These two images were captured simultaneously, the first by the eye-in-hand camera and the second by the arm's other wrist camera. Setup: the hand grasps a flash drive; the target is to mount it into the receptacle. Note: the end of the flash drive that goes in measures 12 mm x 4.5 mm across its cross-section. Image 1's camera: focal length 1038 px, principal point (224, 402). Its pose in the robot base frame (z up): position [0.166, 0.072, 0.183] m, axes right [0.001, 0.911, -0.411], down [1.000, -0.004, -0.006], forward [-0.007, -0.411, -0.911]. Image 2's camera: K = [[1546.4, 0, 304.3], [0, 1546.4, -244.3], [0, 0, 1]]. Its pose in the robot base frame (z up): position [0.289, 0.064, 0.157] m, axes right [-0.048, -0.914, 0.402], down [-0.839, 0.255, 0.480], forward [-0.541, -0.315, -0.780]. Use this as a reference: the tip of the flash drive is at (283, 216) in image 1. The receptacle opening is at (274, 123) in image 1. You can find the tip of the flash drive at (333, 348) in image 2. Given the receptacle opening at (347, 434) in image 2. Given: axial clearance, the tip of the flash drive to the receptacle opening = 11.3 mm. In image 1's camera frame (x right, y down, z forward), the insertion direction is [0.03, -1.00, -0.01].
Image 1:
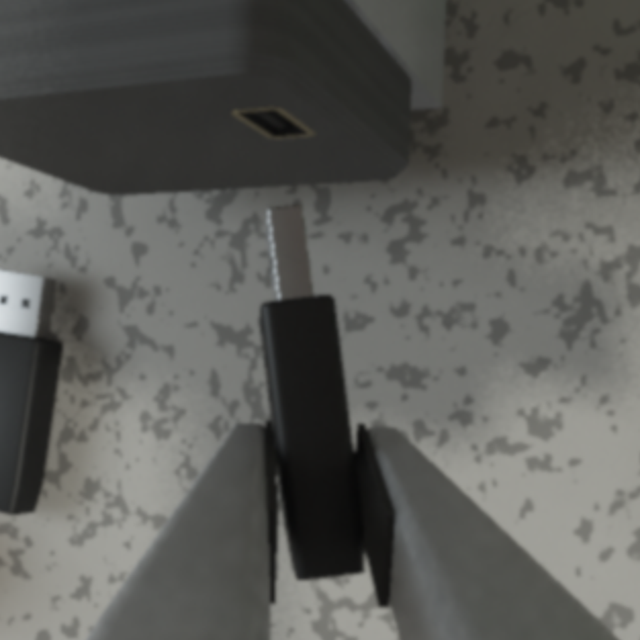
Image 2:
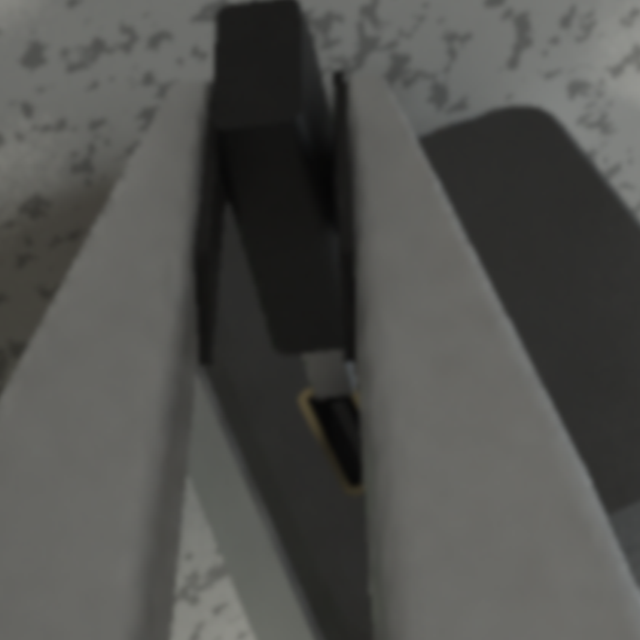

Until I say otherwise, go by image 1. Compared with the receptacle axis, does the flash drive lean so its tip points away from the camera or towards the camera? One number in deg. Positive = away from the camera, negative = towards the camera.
+3
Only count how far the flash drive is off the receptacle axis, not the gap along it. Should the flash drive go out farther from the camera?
No
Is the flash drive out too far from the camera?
Yes
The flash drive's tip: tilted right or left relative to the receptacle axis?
left
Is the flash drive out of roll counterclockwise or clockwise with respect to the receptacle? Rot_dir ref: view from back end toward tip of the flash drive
clockwise
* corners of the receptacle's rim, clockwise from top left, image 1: (236, 112), (275, 108), (310, 134), (274, 137)
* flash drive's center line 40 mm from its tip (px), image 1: (320, 521)
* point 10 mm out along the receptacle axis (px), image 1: (272, 201)
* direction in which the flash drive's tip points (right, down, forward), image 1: [-0.12, -0.99, 0.05]
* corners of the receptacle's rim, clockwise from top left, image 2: (304, 397), (344, 381), (393, 472), (350, 490)
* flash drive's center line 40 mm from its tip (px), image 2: (269, 104)
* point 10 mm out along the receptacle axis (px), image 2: (347, 378)
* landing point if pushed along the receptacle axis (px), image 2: (333, 411)
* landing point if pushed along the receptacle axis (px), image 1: (285, 130)
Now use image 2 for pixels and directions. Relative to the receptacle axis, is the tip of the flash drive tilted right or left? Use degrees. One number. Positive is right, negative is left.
+9
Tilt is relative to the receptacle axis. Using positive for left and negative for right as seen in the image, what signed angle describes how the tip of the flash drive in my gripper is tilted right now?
-9°
